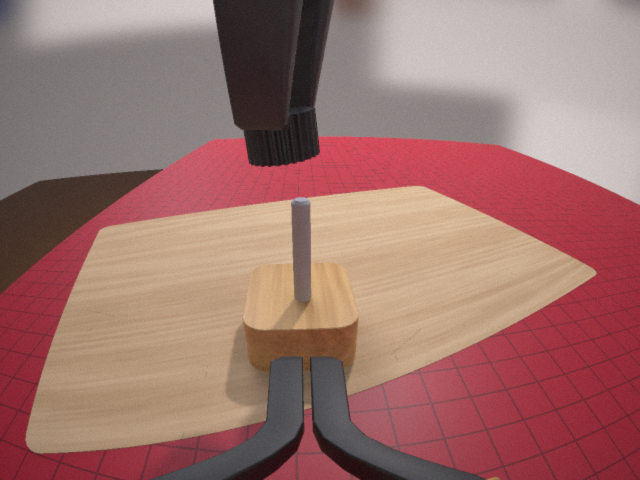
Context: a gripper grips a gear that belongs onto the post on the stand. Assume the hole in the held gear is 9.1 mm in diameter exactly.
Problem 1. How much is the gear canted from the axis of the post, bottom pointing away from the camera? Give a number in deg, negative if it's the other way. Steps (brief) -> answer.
If it were straight, the gear would be seen about 79° from end-on
It's seen about 76° from end-on
Its top leans 79 - 76 = 3° nearer to the camera, so its bottom points further from the camera
Final answer: 3
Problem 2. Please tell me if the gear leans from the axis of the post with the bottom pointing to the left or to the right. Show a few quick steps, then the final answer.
Bottom at (284, 156)
10 mm back along its center line: (280, 129)
If it were straight, that would be at (283, 129)
The difference has a component of 3.3 px to the left
At about 2.8 px/mm, that's 3.3 / 2.8 = 1.2 mm
Its top leans asin(1.2 / 10) = 7° that way, so its bottom points to the right
Final answer: Right
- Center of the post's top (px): (300, 199)
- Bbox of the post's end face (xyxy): [294, 197, 307, 201]
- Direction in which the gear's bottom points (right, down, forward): [0.10, 0.88, 0.46]
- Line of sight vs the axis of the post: 72°
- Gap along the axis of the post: 16.0 mm
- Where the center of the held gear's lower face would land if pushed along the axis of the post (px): (285, 198)
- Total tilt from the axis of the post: 7°
